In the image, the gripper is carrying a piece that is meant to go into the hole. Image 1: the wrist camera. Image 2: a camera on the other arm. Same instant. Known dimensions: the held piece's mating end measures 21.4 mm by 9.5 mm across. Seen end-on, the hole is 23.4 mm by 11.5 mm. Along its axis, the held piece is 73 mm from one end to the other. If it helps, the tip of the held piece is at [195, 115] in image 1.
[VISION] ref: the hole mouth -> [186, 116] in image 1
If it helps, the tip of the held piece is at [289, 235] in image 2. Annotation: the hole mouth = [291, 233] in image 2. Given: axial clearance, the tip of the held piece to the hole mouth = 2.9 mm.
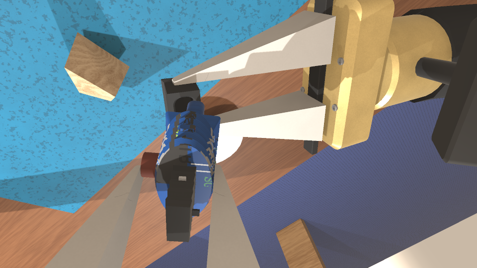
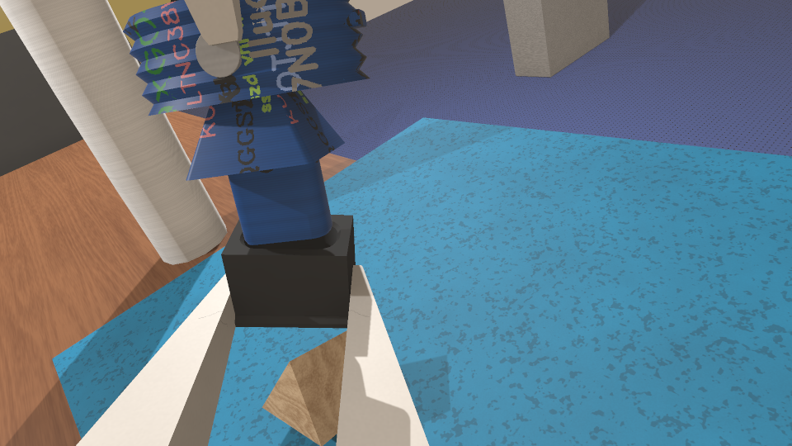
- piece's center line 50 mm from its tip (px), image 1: [185, 180]
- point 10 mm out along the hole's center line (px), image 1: [189, 123]
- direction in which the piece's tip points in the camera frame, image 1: [-0.02, -0.63, 0.78]
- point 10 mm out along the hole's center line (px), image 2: [286, 199]
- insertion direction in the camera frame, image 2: [-0.01, 0.84, 0.55]
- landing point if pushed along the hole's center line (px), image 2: [291, 245]
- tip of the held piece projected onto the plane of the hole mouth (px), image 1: [194, 113]

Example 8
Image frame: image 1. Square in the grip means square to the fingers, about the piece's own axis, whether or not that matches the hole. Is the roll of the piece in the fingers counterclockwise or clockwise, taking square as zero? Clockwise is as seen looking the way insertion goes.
clockwise

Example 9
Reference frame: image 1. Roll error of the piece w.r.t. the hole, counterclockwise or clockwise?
clockwise

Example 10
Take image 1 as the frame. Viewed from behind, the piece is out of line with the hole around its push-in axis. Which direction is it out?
Clockwise

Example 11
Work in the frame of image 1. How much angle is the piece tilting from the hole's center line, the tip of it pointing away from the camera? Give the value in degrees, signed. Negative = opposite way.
-6

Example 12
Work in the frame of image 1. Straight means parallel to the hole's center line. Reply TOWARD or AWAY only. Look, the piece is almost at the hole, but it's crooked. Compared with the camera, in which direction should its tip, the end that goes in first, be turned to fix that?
AWAY

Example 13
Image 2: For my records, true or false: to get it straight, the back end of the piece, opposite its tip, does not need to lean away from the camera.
True

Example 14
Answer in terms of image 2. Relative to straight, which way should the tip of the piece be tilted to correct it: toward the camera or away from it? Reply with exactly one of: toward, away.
away

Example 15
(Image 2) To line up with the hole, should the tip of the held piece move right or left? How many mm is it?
right, 0.4 mm
